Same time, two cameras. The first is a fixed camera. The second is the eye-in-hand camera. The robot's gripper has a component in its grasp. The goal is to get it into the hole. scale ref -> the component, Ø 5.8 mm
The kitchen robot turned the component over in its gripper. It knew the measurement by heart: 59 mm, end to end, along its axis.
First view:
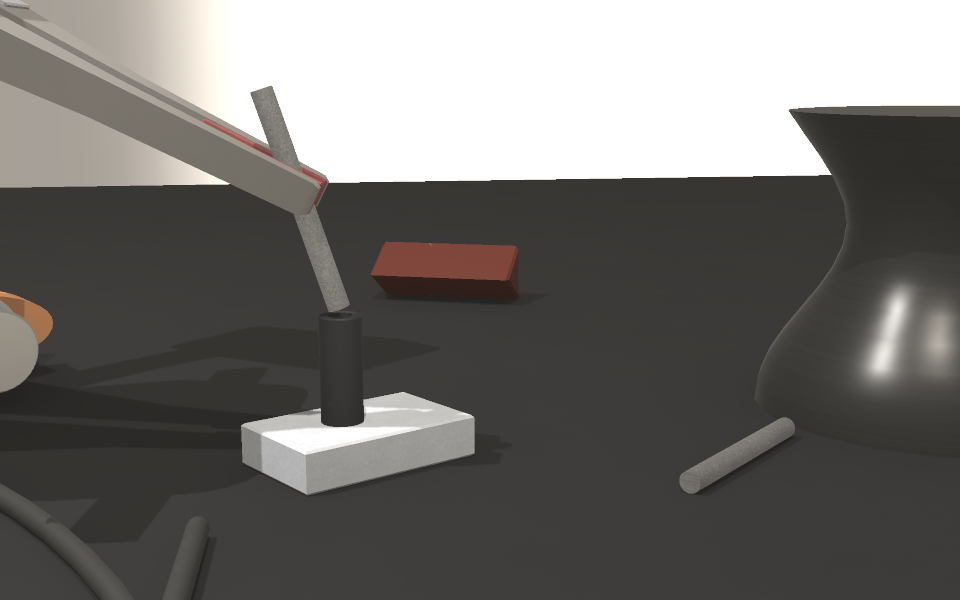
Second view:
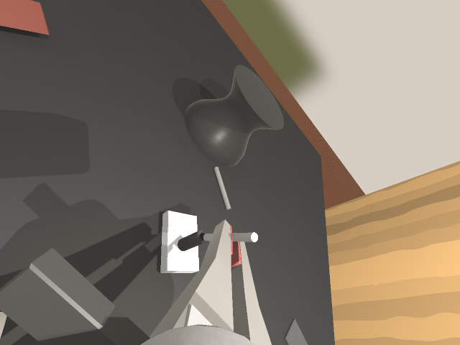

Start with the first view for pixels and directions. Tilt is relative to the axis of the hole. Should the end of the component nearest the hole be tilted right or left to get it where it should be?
left
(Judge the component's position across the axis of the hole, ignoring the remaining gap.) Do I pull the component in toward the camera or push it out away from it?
Push it out away from the camera, 2.2 mm.
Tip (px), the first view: (339, 307)
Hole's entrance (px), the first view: (339, 314)
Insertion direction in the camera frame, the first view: [0.00, 0.98, 0.18]
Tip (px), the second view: (206, 237)
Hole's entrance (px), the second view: (202, 236)
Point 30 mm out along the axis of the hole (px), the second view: (227, 225)
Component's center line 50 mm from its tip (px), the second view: (245, 237)
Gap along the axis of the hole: 2.3 mm
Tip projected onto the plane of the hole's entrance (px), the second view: (204, 238)
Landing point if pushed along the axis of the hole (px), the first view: (339, 316)
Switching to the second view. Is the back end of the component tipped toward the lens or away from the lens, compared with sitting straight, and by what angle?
Toward the lens, 14°
